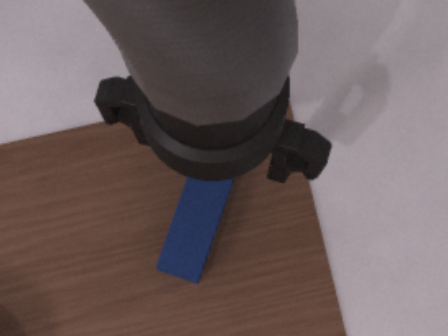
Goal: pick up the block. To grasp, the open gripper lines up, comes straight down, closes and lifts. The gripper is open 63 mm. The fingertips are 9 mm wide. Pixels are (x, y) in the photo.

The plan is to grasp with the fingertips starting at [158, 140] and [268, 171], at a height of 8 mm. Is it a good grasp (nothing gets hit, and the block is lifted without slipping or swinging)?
Yes
